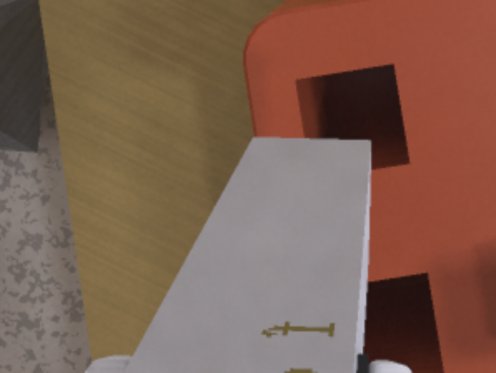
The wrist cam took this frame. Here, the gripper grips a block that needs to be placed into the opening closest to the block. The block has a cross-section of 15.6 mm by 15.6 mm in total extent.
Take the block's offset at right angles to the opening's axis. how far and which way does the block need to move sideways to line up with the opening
4 mm right
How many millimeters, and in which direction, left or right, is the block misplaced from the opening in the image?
4 mm, left
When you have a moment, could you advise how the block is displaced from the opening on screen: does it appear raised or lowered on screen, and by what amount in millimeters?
Lowered, 1 mm
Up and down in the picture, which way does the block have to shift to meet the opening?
Up
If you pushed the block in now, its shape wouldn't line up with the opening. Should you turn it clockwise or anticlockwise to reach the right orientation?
Turn it anticlockwise.
